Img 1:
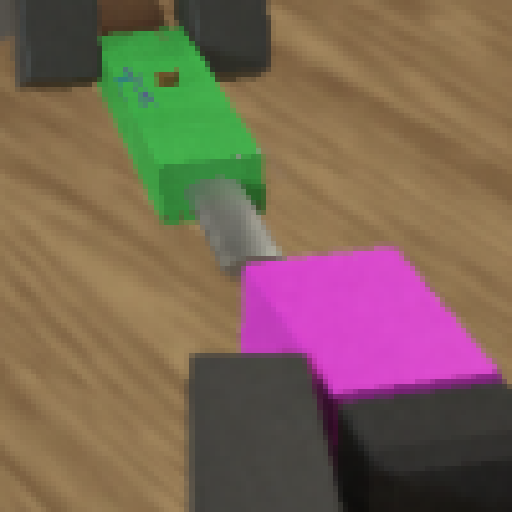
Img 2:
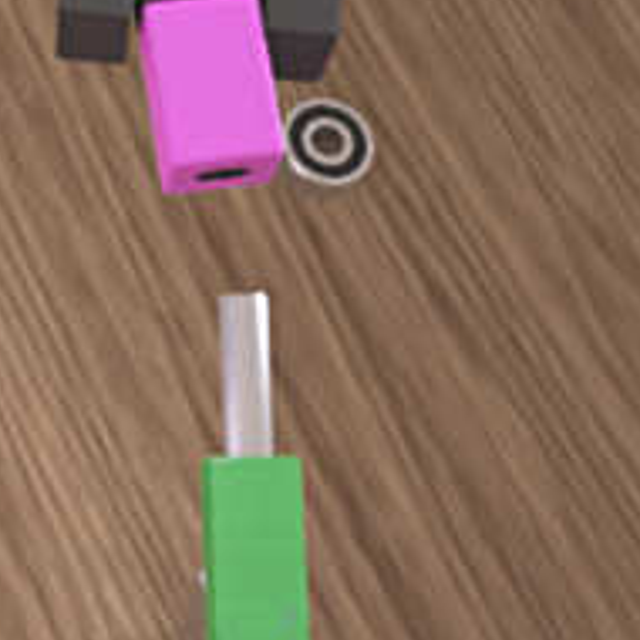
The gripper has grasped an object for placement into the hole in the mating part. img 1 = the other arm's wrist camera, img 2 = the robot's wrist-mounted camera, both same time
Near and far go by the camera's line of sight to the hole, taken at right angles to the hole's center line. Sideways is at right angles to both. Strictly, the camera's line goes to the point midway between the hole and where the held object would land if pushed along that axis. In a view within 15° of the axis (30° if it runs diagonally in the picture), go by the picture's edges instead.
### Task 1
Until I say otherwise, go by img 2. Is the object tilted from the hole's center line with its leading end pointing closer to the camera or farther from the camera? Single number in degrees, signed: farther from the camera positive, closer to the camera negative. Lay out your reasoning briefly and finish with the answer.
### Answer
If it were straight, the object would be seen about 74° from end-on
It's seen about 78° from end-on
Its back end leans 78 - 74 = 4° farther from the camera, so its leading end points closer to the camera
Answer: -4
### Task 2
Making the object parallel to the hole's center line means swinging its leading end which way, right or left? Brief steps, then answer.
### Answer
Leading end at (242, 296)
20 mm back along its center line: (250, 503)
If it were straight, that would be at (277, 499)
The difference has a component of 27.4 px left
At about 10.78 px/mm, that's 27.4 / 10.78 = 2.5 mm
Its back end leans asin(2.5 / 20) = 7° that way, so its leading end points right
Answer: left
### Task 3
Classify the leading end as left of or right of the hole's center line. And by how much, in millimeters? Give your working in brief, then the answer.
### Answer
Leading end at (242, 296), hole at (223, 174)
Gap along the axis ≈ 11.7 mm
Pushed straight in, it lands at (222, 185)
Its miss has a component of 2.3 px left
Scale that way ≈ 10.36 px/mm
Offset = 2.3 / 10.36 = 0.2 mm
Answer: left, 0.2 mm
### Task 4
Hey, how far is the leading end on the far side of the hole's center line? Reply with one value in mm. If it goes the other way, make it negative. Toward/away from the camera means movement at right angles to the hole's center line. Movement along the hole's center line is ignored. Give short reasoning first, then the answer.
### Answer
Img 2: leading end at (242, 296), hole at (223, 174)
Img 1: leading end at (255, 267), hole at (317, 307)
Let g be the gap along the axis, d the offset away from img 2's camera, and s the offset to the right in img 2
s ≈ -0.2 mm
In img 2 it looks 12.0 mm out along the axis: 0.93 g + 0.35 d = 12.0
In img 1 it looks 4.9 mm out along the axis: 0.58 g - 0.58 d + 0.58 s = 4.9
Solving: g = 11.7 mm, d = 3.1 mm
Answer: +3.1
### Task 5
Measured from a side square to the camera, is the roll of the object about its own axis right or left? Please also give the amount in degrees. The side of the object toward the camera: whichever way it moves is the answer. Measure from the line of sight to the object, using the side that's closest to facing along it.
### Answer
Can't tell exactly from this view: probably between 3 deg left and 29 deg right. A closer look or another angle would help.
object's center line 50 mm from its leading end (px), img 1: (142, 60)
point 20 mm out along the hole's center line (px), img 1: (225, 181)
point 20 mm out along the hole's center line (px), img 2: (258, 372)
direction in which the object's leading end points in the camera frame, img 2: [-0.01, -0.99, 0.17]
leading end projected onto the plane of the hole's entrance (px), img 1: (311, 347)
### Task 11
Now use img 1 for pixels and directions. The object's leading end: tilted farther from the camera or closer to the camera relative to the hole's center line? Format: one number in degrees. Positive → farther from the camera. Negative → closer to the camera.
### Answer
-8
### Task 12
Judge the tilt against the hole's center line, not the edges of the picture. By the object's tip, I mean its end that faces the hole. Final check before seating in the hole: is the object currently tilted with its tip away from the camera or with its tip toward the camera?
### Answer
It is tilted with its tip 8° toward the camera.
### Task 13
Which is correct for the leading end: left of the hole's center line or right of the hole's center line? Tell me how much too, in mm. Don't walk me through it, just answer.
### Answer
left, 1.9 mm
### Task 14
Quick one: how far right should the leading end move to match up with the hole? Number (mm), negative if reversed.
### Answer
+1.9
